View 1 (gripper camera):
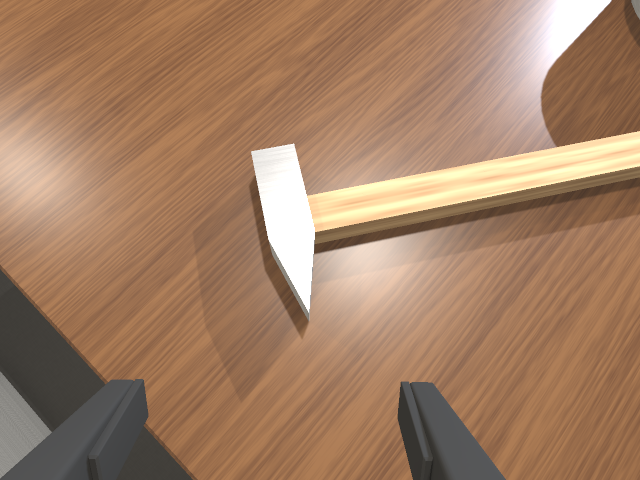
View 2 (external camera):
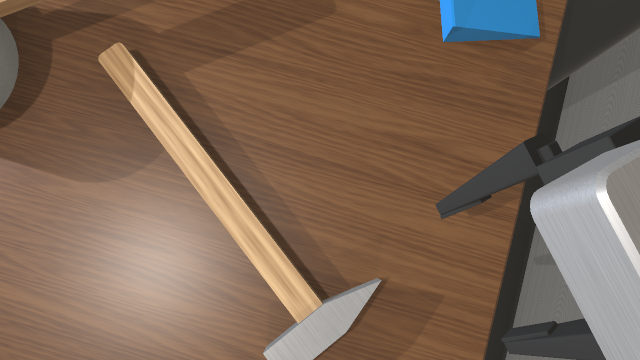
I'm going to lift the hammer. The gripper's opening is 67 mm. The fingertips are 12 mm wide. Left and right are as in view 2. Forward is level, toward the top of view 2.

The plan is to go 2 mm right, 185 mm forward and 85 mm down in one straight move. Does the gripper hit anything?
No.
